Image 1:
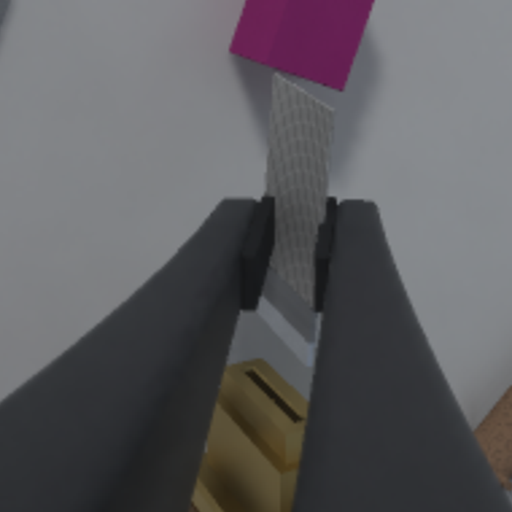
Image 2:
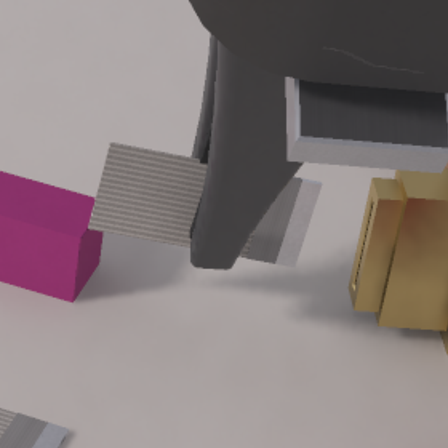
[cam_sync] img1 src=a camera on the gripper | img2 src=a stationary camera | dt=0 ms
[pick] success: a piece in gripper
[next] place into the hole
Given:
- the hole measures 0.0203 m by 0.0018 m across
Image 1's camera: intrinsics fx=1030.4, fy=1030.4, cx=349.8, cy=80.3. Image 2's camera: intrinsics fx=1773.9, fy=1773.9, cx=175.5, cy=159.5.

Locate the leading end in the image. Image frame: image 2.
[308, 225]
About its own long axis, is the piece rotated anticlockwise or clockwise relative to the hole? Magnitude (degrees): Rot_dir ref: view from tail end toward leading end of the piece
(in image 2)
0°
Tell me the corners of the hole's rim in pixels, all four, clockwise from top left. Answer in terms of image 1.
[243, 370], [253, 367], [305, 419], [295, 421]
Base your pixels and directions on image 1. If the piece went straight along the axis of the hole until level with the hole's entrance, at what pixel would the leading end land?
[282, 402]
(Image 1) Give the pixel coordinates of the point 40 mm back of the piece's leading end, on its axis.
[301, 102]
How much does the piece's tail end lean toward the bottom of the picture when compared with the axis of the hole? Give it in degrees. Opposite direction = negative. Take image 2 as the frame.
-6
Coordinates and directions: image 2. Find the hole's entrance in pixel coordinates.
[362, 244]
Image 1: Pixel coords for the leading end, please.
[282, 336]
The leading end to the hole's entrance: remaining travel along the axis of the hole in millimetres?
11.6 mm
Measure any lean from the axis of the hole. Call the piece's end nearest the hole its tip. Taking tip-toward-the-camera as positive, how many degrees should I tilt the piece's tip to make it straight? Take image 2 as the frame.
2 degrees
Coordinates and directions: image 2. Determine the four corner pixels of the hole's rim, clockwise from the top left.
[371, 198], [373, 203], [354, 289], [353, 284]
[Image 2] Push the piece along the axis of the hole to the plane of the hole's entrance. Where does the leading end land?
[365, 229]
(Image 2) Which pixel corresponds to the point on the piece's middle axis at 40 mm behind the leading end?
[108, 187]
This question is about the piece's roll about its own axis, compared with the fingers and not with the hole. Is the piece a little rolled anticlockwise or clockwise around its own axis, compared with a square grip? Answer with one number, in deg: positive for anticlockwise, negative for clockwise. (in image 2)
31
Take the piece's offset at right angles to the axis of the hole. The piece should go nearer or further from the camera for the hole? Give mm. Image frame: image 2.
Further, 1.8 mm.
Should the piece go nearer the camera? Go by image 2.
No
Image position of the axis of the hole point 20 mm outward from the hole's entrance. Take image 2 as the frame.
[263, 237]
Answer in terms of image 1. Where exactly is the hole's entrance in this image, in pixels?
[273, 393]
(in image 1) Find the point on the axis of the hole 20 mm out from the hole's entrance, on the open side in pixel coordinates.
[272, 280]
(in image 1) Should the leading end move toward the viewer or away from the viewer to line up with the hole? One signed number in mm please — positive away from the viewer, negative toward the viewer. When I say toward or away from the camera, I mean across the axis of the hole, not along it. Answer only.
3.1
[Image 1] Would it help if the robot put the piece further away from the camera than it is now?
Yes
